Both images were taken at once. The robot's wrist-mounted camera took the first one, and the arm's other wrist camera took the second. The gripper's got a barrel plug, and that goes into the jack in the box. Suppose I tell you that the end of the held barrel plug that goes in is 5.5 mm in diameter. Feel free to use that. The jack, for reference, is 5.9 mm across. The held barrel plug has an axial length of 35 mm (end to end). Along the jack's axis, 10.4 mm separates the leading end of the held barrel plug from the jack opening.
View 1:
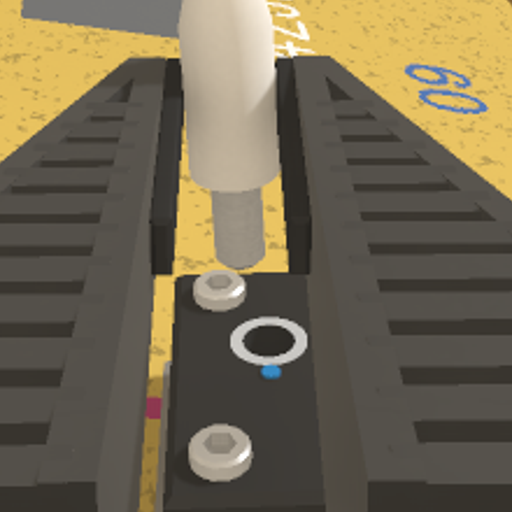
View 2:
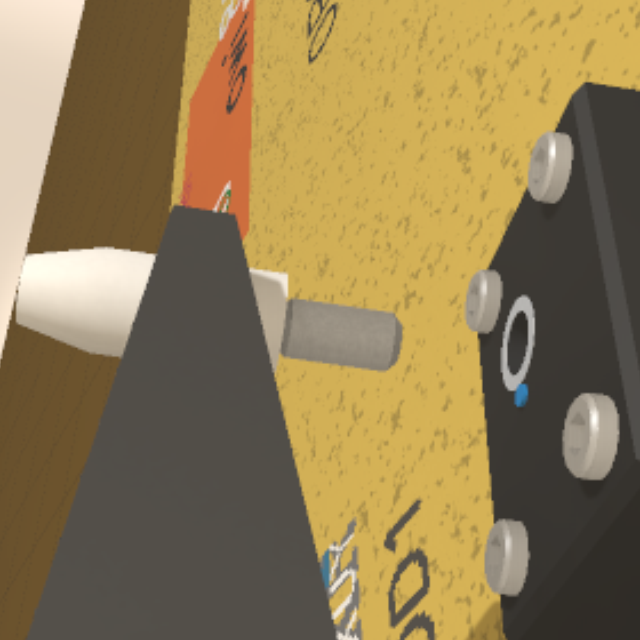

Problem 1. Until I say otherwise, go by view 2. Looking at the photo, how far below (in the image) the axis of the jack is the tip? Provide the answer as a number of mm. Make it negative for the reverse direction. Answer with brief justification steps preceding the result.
Tip at [397, 343], jack at [517, 343]
Gap along the axis ≈ 10.4 mm
Pushed straight in, it lands at [507, 359]
Its miss has a component of 18.1 px down in the image
Scale that way ≈ 10.96 px/mm
Offset = 18.1 / 10.96 = 1.7 mm
Answer: 1.7

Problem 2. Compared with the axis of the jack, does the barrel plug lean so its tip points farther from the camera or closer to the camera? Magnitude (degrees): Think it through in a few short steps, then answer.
If it were straight, the barrel plug would be seen about 78° from end-on
It's seen about 79° from end-on
Its tail end leans 79 - 78 = 1° farther from the camera, so its tip points closer to the camera
Answer: 1° closer

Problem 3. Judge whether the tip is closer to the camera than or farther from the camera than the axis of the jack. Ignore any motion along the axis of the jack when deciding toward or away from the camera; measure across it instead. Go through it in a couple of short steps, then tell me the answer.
View 2: tip at [397, 343], jack at [517, 343]
View 1: tip at [240, 260], jack at [268, 340]
Let g be the gap along the axis, d the offset away from view 2's camera, and s the offset downward in view 2
s ≈ 1.7 mm
In view 2 it looks 10.6 mm out along the axis: 0.95 g + 0.3 d = 10.6
In view 1 it looks -2.8 mm across the axis (right is positive): -0.79 d - 0.61 s = -2.8
Solving: g = 10.5 mm, d = 2.2 mm
Answer: Farther
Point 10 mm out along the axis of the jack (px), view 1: [266, 263]
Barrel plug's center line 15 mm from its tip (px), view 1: [232, 135]
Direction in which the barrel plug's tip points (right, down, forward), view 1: [0.06, 0.95, 0.30]
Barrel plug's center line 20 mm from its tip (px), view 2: [181, 312]
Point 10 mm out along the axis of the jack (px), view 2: [409, 326]
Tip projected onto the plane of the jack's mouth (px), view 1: [243, 340]

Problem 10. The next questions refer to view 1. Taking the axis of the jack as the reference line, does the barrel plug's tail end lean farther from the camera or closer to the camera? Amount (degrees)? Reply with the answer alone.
1° farther

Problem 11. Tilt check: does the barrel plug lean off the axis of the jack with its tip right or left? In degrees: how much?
2° right

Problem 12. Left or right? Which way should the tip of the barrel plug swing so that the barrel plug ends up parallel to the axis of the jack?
Left
